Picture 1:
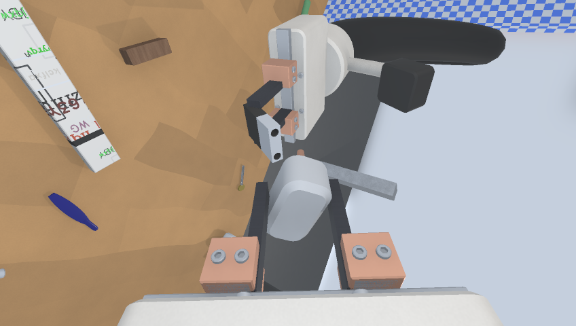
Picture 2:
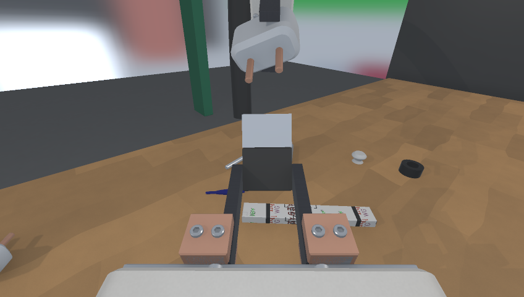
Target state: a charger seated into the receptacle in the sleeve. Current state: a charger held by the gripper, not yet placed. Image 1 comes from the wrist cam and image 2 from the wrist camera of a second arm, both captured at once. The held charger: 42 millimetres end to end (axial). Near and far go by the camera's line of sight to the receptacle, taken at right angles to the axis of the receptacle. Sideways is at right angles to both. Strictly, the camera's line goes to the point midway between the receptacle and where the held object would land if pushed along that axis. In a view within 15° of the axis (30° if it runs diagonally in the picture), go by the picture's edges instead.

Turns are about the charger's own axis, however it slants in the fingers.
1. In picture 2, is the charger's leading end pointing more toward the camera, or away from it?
toward
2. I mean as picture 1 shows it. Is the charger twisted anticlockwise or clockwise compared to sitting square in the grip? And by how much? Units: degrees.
clockwise, 24°
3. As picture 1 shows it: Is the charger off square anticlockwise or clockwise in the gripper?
clockwise
